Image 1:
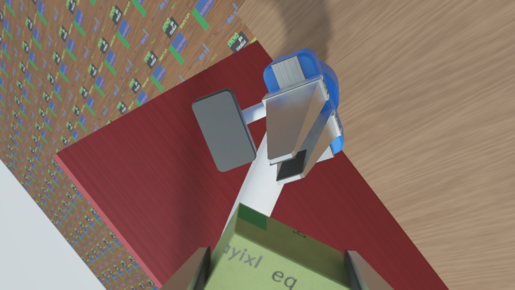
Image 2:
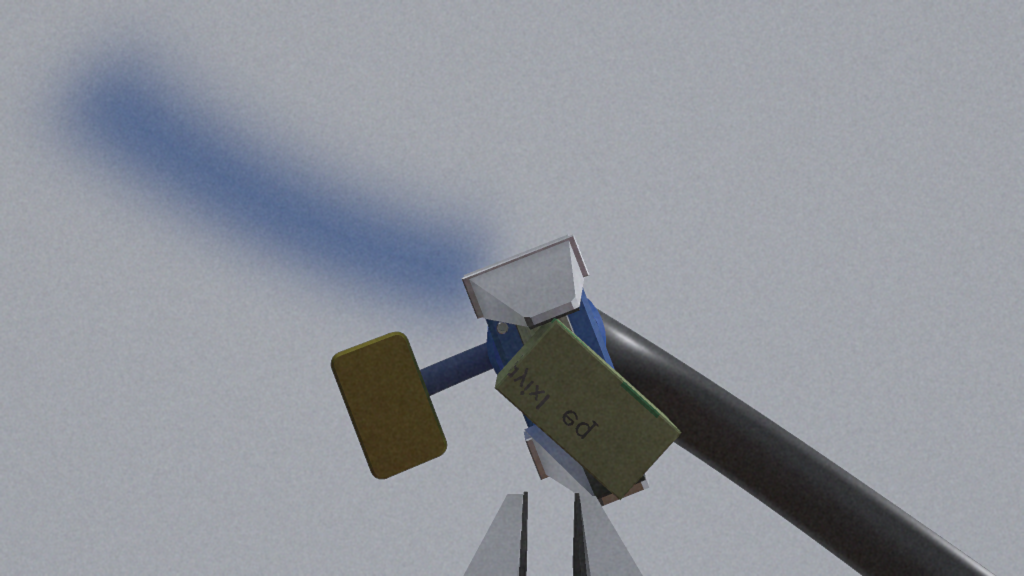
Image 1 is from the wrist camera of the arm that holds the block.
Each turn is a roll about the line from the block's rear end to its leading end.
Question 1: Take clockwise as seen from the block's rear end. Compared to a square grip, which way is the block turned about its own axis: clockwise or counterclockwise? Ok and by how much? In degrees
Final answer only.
clockwise, 27°

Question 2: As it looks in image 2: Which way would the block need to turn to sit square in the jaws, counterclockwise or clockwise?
clockwise

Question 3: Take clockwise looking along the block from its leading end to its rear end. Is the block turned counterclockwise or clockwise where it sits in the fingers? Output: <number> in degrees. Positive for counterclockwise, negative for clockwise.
27

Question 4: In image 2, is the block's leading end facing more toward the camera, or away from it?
toward

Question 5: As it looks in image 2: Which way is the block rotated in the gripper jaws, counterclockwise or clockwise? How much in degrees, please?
counterclockwise, 27°
